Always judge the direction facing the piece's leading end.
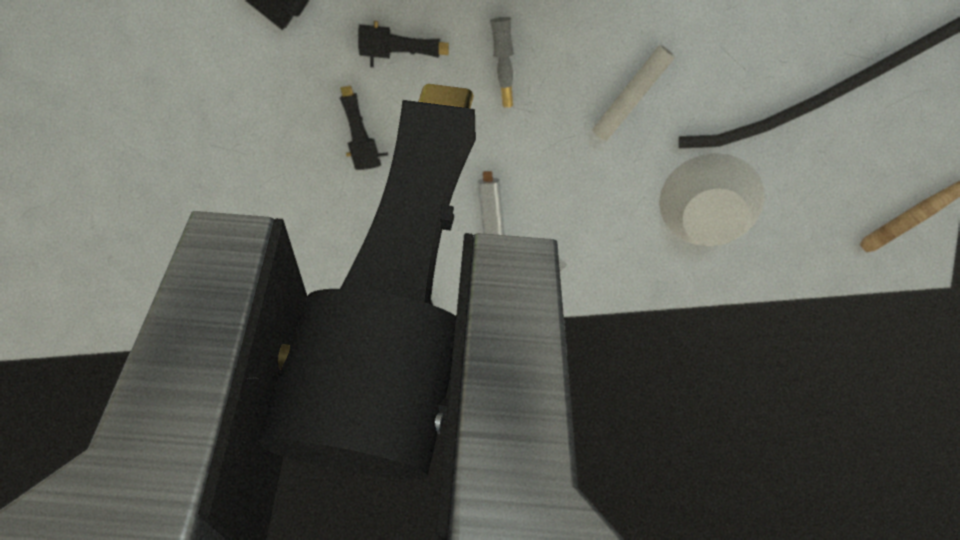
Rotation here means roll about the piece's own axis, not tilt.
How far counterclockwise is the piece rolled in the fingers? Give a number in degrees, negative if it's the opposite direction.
-3
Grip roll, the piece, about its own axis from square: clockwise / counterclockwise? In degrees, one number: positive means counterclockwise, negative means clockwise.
-3
